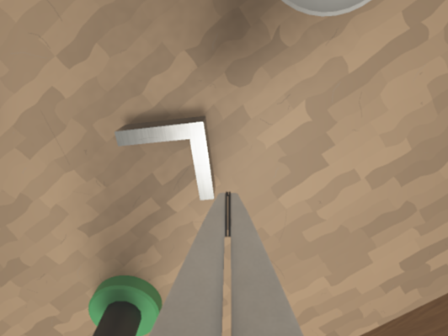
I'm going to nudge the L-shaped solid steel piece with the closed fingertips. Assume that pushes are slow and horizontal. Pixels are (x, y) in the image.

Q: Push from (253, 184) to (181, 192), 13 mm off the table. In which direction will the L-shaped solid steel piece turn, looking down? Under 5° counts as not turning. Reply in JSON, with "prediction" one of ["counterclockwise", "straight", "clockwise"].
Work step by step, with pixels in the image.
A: In the image, it goes mostly left.
The center of mass is at (181, 145).
The push's line passes below the center of mass.
Pushing left, below the center of mass, turns it clockwise.
Answer: {"prediction": "clockwise"}
